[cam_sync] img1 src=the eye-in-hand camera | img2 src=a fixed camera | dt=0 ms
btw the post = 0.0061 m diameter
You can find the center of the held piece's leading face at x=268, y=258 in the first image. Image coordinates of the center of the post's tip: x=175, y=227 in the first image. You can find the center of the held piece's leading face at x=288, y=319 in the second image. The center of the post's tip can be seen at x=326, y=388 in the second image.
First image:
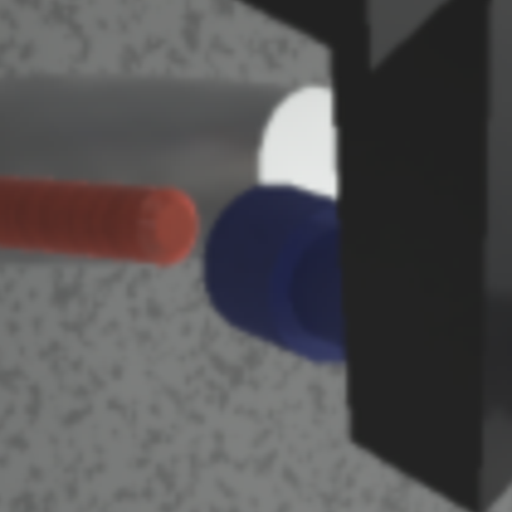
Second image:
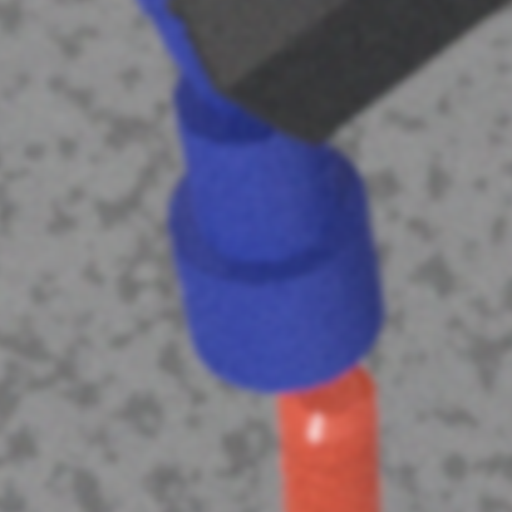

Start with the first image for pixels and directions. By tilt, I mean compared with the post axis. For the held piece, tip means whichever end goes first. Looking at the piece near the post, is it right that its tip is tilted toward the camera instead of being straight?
No
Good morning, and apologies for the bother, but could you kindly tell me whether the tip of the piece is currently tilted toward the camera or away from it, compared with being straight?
Away
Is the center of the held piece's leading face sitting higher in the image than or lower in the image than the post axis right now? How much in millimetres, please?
Lower, 2 mm
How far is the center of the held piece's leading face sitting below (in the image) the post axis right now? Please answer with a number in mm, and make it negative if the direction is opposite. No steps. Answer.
2
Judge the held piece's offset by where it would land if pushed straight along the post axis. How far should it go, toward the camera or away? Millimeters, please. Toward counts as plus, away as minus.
+2 mm
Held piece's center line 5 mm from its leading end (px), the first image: x=303, y=271
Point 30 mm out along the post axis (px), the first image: x=442, y=251
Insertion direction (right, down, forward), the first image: [-0.70, -0.13, 0.70]
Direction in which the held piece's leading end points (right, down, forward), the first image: [-0.58, -0.26, 0.77]
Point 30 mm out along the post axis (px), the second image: x=313, y=120
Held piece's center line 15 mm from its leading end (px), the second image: x=256, y=149
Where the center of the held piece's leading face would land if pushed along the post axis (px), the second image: x=292, y=402
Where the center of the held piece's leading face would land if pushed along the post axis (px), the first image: x=188, y=250
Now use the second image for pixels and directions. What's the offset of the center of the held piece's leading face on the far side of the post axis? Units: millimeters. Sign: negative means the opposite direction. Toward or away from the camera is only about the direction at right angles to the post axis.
-1
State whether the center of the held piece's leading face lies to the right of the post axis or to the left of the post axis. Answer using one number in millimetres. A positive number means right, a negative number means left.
-2
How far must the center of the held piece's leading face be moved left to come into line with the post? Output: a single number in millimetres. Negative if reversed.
-2
